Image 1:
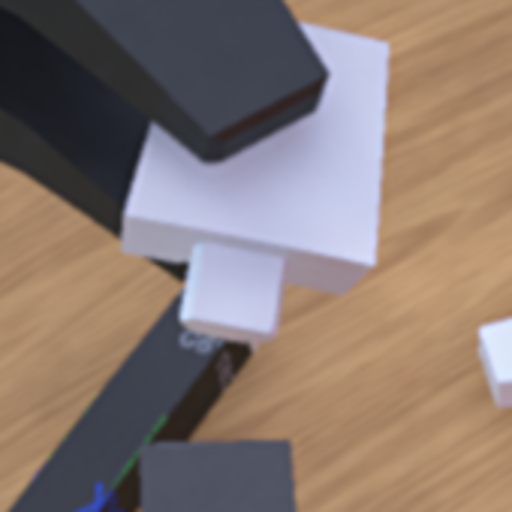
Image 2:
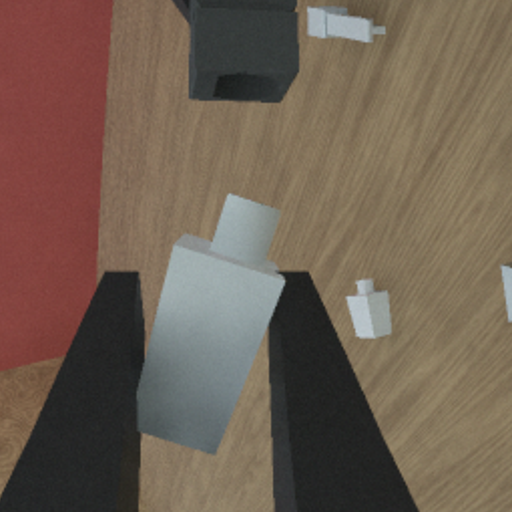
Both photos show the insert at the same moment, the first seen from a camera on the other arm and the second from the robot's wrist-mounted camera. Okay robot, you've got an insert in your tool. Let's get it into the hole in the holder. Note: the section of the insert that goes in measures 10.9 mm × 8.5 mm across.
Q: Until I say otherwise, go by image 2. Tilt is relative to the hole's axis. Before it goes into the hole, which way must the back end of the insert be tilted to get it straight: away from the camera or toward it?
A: The back end must be tilted 11° toward the camera.

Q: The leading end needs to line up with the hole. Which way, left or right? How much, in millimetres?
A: Left, 1 mm

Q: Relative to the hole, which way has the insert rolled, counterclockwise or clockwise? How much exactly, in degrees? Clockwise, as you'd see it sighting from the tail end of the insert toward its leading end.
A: Counterclockwise, 5 deg

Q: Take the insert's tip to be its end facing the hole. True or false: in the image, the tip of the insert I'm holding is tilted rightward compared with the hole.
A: True

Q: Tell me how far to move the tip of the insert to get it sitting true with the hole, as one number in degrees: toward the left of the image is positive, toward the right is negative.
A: 18°

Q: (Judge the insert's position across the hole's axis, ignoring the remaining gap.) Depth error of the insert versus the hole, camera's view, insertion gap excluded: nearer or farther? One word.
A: farther

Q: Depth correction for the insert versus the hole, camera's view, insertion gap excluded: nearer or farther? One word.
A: nearer
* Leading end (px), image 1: (227, 330)
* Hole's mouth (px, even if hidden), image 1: (212, 466)
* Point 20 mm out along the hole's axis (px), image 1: (202, 300)
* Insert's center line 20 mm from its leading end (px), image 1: (258, 164)
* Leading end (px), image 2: (247, 199)
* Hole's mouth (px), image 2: (241, 87)
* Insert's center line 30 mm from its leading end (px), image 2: (187, 384)
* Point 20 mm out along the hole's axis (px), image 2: (241, 217)
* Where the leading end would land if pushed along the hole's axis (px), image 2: (247, 93)
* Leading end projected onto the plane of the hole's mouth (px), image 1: (237, 470)
